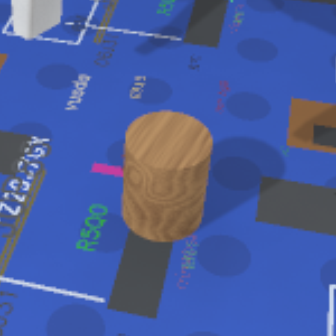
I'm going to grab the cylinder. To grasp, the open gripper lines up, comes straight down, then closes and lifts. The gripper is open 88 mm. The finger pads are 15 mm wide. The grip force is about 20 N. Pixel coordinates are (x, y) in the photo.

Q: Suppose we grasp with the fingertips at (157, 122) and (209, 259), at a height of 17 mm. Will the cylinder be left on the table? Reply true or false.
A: false
